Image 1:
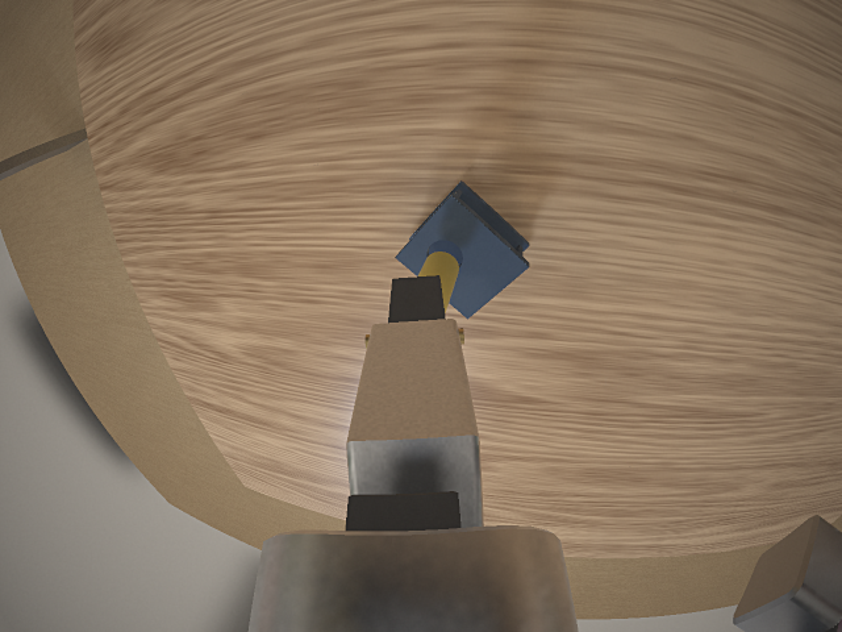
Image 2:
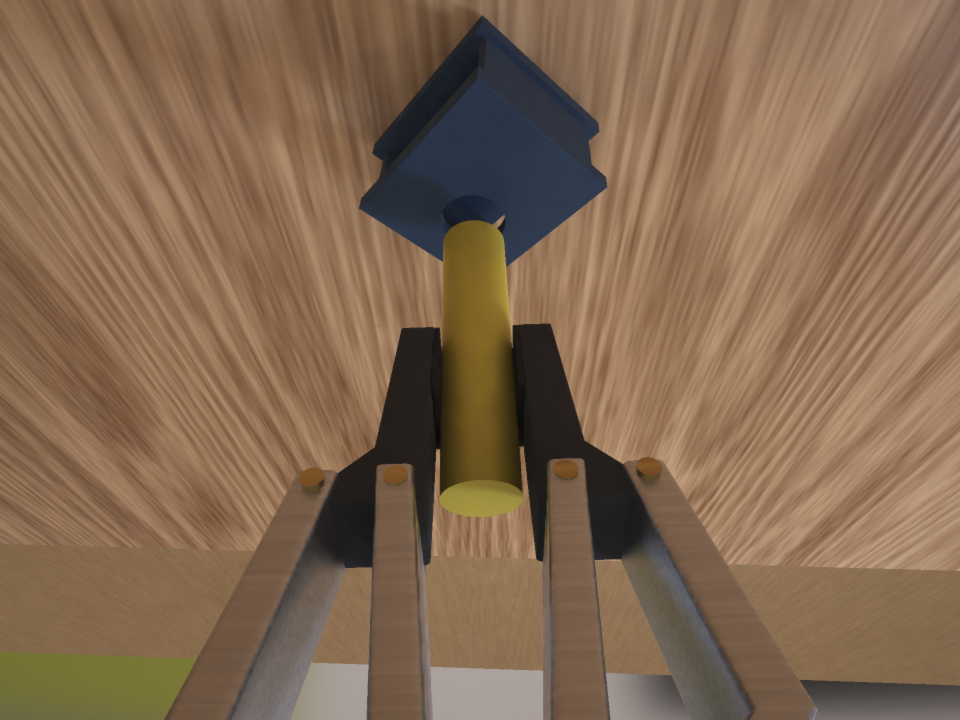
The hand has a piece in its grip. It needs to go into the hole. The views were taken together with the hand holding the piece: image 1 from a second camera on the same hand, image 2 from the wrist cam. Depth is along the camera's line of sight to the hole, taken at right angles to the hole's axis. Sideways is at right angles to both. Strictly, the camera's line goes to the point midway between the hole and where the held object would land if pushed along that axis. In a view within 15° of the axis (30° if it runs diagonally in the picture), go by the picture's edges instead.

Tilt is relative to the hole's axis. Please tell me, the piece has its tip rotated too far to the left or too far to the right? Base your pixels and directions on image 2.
Too far to the left.
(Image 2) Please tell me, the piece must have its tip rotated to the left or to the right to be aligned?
To the right.
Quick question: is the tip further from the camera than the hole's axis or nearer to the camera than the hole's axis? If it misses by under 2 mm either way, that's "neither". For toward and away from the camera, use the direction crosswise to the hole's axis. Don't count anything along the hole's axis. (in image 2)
neither
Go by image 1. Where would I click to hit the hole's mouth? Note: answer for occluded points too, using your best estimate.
(444, 257)
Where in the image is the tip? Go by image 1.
(441, 267)
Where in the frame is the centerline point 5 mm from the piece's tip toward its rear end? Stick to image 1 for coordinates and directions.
(439, 271)
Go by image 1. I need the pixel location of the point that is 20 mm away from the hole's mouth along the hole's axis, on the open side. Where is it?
(436, 273)
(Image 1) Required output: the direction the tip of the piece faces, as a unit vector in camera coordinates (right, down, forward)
[0.24, -0.59, 0.77]
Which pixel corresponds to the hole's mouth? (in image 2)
(473, 221)
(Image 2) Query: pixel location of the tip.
(473, 244)
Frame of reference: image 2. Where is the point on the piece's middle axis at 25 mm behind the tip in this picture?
(475, 305)
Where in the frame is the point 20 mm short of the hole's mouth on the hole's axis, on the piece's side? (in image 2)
(470, 266)
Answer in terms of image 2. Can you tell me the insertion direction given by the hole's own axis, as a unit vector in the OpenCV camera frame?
[0.04, -0.79, 0.61]
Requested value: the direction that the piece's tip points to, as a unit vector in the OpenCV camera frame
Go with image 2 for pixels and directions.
[-0.03, -0.79, 0.62]
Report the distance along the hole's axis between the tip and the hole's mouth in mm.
11.2 mm
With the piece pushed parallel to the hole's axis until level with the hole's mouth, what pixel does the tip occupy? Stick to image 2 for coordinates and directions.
(475, 220)
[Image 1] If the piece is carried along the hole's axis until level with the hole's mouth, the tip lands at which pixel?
(445, 258)
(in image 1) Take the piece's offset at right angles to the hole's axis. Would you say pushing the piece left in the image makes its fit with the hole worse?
No
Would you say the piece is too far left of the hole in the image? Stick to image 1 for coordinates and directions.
No
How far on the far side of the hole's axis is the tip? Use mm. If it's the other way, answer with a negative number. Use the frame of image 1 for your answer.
0.3
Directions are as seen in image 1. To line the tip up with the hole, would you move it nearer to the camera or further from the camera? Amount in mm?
Nearer, 0.3 mm
